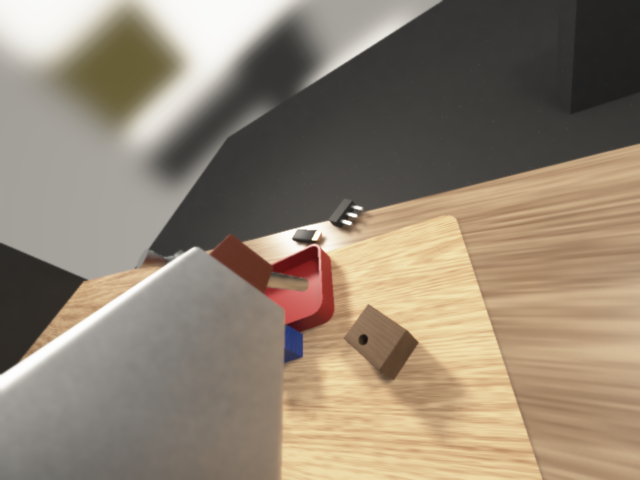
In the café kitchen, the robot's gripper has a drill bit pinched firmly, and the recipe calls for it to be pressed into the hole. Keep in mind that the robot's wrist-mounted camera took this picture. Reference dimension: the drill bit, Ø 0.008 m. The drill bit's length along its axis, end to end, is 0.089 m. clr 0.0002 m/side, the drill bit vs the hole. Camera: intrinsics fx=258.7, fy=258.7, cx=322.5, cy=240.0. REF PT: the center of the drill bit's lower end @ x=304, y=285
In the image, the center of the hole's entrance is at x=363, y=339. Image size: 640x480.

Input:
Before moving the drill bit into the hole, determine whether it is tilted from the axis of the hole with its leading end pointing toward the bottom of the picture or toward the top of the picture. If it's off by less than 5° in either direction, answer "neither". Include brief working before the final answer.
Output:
Leading end at x=304, y=285
50 mm back along its center line: x=237, y=274
If it were straight, that would be at x=243, y=237
The difference has a component of 32.1 px toward the bottom of the picture
At about 2.19 px/mm, that's 32.1 / 2.19 = 14.7 mm
Its tail end leans asin(14.7 / 50) = 17° that way, so its leading end points toward the top of the picture
Final answer: up
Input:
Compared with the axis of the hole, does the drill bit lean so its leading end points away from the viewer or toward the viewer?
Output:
away
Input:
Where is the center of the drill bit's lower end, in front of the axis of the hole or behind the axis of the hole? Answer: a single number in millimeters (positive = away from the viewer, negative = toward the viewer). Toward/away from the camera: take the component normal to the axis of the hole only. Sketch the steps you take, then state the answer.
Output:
Leading end at x=304, y=285, hole at x=363, y=339
Gap along the axis ≈ 77.7 mm
Pushed straight in, it lands at x=361, y=330
Its miss has a component of 6.5 px away from the viewer
Scale that way ≈ 1.14 px/mm
Offset = 6.5 / 1.14 = 5.7 mm
Final answer: 5.7
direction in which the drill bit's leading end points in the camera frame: [0.54, 0.24, 0.81]
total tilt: 22°
